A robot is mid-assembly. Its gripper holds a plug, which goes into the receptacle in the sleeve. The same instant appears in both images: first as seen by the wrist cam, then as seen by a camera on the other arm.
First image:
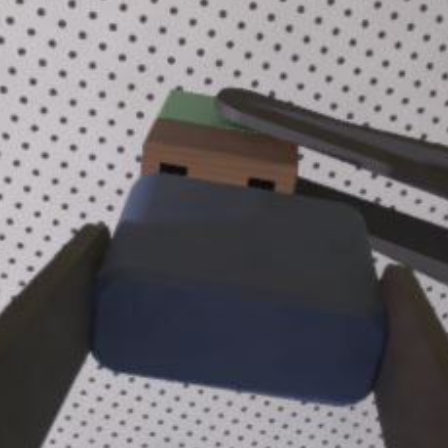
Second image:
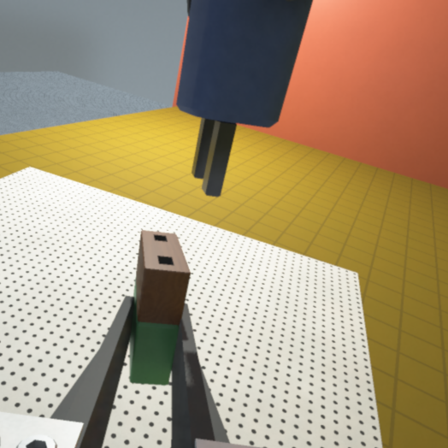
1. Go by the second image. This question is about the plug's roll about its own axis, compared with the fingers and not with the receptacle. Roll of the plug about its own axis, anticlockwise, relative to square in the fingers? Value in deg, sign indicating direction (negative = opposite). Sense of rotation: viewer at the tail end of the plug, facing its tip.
-3
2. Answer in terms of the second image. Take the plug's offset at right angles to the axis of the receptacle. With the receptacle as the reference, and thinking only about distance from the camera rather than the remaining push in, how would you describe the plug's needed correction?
Further from the camera
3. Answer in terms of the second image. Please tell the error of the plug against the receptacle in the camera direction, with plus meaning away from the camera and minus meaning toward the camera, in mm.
-6 mm
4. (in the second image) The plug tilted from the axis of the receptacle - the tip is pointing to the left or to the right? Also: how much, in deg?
1° left
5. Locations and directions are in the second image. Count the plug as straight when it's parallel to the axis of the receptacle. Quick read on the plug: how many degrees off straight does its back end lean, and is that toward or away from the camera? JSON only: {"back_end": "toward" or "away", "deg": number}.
{"back_end": "toward", "deg": 2}
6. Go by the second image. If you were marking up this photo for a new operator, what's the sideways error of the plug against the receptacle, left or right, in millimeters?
Right, 9 mm
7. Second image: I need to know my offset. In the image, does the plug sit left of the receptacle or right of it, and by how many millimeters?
Right of it, 9 mm
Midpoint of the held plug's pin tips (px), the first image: [246, 194]
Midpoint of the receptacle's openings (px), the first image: [217, 180]
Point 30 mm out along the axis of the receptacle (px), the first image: [203, 235]
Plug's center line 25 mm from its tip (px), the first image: [243, 248]
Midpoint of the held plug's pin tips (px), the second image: [203, 184]
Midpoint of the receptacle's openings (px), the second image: [162, 248]
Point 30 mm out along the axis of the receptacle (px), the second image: [177, 153]
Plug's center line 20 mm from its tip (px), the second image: [219, 106]
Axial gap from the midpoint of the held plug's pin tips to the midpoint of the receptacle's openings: 23 mm
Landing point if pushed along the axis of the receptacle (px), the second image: [189, 259]
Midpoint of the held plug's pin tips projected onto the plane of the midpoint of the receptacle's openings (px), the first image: [252, 155]
